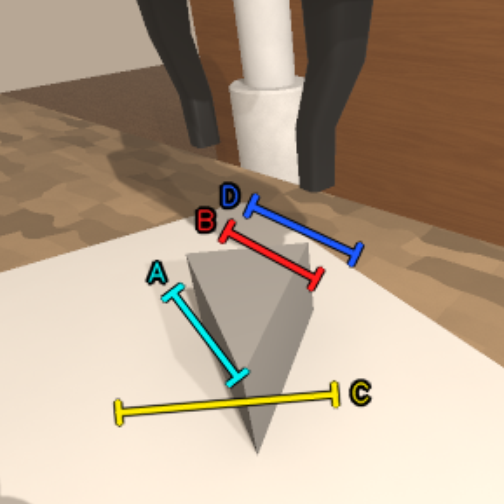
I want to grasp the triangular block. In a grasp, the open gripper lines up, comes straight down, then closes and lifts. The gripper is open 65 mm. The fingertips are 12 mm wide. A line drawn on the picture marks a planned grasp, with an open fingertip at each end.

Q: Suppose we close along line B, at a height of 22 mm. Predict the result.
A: A finger catches its edge, and pushes it aside.
